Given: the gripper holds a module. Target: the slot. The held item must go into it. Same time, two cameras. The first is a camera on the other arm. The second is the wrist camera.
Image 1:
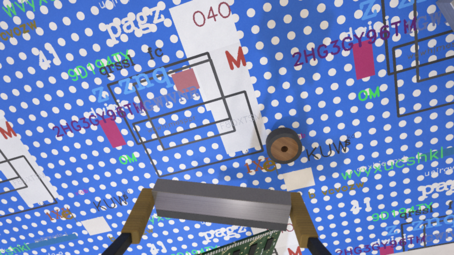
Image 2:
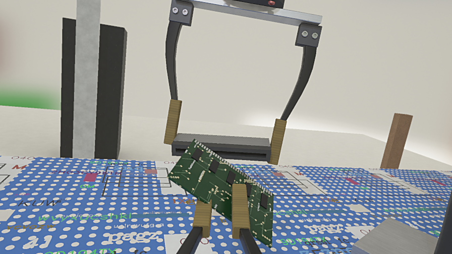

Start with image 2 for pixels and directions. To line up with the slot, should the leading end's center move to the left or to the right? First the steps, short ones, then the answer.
Leading end at [233, 167], slot at [220, 153]
Gap along the axis ≈ 23.2 mm
Pushed straight in, it lands at [234, 152]
Its miss has a component of 14.0 px to the right
Scale that way ≈ 1.22 px/mm
Offset = 14.0 / 1.22 = 11.5 mm
Answer: left
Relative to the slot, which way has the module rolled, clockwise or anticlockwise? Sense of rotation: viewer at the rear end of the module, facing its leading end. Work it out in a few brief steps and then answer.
Across its leading end, its midline runs from [195, 140] to [271, 193]
Matched to the slot, that would run from [188, 161] to [281, 173]
So it's rolled about 32° clockwise
Answer: clockwise
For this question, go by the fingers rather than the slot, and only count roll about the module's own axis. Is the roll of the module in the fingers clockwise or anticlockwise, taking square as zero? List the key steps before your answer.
Across its leading end, its midline runs from [195, 140] to [271, 193]
Square in the fingers, that would run from [188, 161] to [281, 173]
So it's rolled about 32° clockwise
Answer: clockwise
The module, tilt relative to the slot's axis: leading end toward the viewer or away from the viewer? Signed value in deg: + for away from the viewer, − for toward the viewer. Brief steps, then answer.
If it were straight, the module would be seen about 30° from end-on
It's seen about 30° from end-on
Its rear end leans 30 - 30 = 0°
Answer: 0
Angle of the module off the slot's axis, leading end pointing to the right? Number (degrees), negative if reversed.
7
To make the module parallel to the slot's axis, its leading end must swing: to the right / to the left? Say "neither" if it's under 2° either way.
left
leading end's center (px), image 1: [238, 241]
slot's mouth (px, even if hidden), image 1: [221, 216]
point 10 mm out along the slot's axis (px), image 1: [221, 226]
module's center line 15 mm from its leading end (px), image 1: [235, 253]
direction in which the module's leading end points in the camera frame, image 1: [0.12, -0.80, -0.58]
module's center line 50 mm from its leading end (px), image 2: [220, 209]
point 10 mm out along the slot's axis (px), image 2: [219, 158]
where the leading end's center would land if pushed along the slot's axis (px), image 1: [239, 219]
